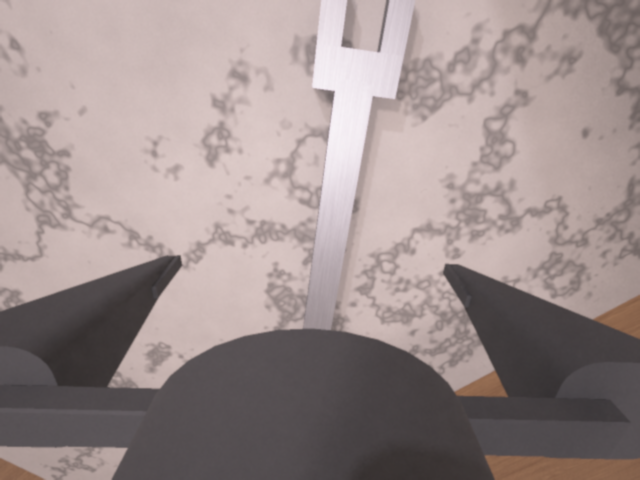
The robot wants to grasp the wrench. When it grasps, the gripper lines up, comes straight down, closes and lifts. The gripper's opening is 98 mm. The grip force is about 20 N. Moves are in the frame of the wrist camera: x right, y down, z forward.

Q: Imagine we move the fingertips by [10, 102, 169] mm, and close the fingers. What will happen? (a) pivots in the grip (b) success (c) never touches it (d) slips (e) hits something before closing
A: c

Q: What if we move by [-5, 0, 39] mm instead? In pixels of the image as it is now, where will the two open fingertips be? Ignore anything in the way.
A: [205, 255] and [404, 261]

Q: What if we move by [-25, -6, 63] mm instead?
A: [183, 242] and [357, 247]
